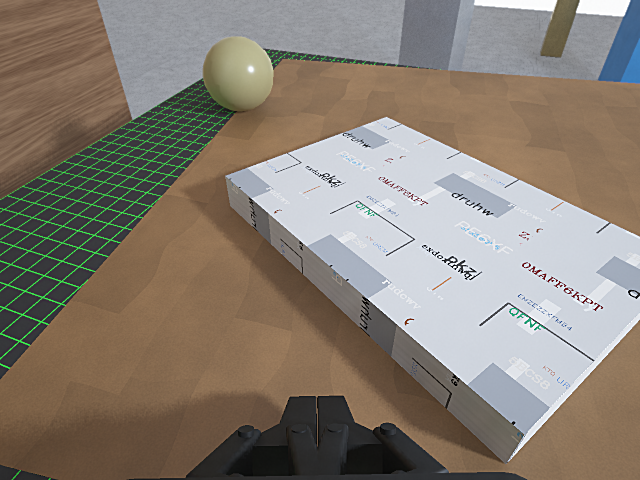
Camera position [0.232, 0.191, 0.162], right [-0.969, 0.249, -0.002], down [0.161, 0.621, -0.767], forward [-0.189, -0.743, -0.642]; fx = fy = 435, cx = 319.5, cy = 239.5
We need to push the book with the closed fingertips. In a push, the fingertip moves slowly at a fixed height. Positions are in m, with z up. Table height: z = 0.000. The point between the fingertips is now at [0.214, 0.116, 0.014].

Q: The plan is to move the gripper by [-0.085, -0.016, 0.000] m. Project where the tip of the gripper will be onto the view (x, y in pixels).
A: [502, 335]

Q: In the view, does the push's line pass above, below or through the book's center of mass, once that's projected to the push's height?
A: Below it

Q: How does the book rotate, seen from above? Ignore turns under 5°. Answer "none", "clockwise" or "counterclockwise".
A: counterclockwise
